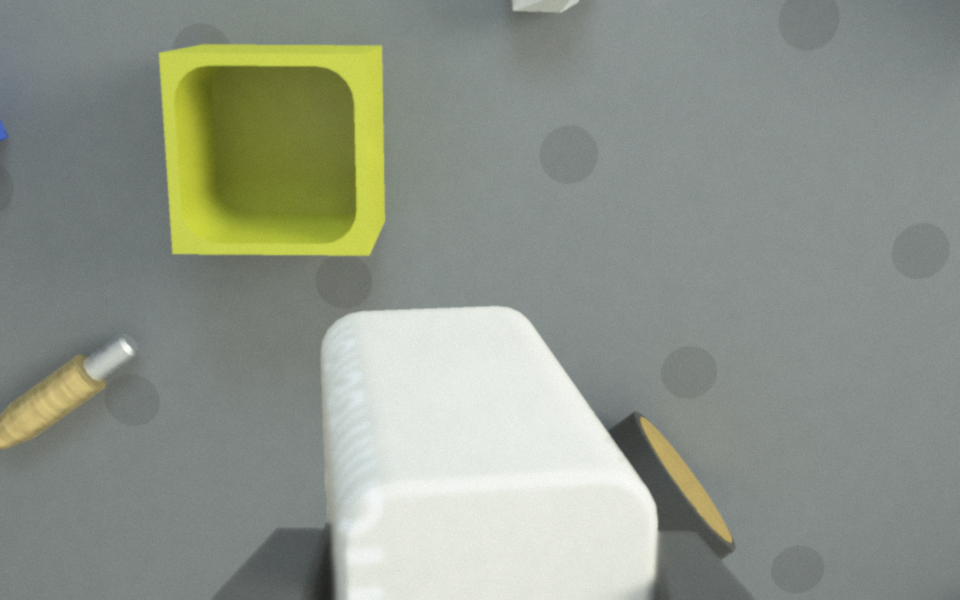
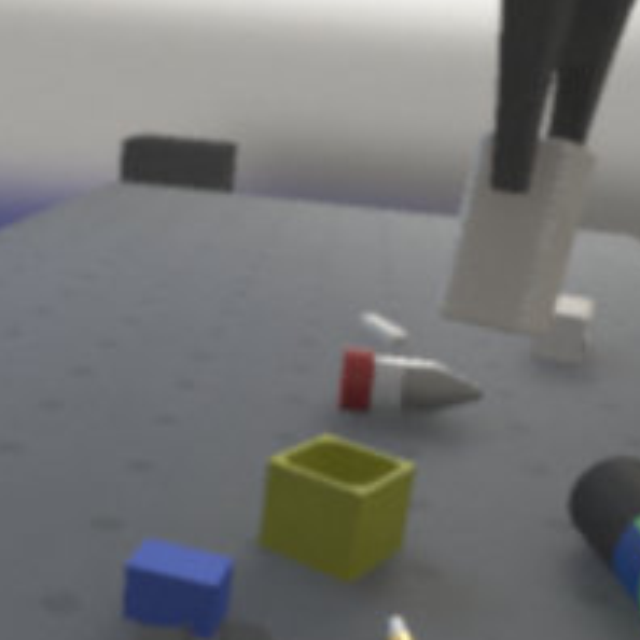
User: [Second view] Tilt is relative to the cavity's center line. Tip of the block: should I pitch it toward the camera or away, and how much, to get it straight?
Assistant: Away, 9°
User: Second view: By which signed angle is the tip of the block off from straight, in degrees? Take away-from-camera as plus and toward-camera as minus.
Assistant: -9°
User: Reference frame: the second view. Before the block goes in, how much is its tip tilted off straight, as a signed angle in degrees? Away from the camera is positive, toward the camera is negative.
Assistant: -9°
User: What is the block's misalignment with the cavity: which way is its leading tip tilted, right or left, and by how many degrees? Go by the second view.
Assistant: Left, 4 degrees
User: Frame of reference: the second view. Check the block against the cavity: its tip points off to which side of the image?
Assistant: Left
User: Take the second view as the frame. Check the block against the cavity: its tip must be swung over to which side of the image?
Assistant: Right
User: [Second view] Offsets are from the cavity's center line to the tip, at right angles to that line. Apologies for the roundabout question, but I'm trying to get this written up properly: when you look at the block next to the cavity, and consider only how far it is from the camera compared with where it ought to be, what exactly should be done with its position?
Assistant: Move it closer to the camera
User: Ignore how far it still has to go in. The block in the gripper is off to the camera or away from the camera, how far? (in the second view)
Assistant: Away from the camera, 16 mm.
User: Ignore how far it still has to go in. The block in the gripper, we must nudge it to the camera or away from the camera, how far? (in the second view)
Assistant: To the camera, 16 mm.
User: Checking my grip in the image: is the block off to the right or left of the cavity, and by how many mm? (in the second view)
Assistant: Right, 38 mm
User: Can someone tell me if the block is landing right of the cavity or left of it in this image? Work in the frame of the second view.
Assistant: It's landing right of it.
